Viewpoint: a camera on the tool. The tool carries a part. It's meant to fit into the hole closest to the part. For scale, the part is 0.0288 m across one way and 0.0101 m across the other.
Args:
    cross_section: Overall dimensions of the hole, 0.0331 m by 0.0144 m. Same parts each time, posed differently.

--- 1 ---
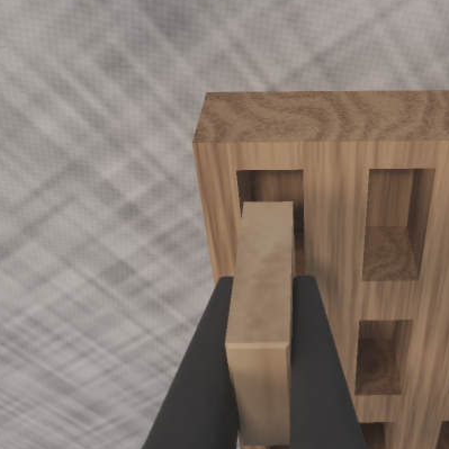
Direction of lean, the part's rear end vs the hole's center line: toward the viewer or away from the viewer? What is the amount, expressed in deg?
0°
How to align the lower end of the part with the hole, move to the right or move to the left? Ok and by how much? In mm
0.0 mm
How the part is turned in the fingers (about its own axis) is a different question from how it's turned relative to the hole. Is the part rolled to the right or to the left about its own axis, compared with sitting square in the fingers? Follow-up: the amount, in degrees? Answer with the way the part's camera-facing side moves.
0°
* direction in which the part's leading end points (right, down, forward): [-0.02, -0.65, 0.76]

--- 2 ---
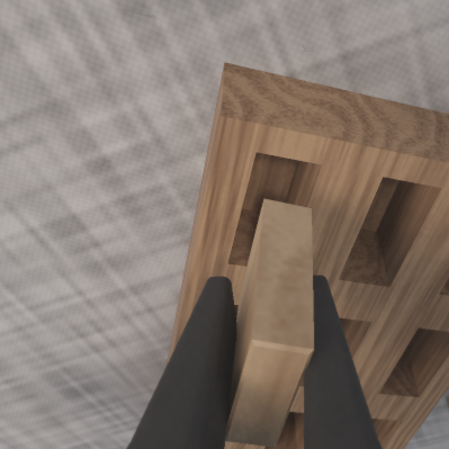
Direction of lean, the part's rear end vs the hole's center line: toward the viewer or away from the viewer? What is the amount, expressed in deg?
toward, 3°
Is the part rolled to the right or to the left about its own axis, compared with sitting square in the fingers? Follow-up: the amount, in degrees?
right, 15°
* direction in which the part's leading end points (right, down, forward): [-0.02, -0.65, 0.76]
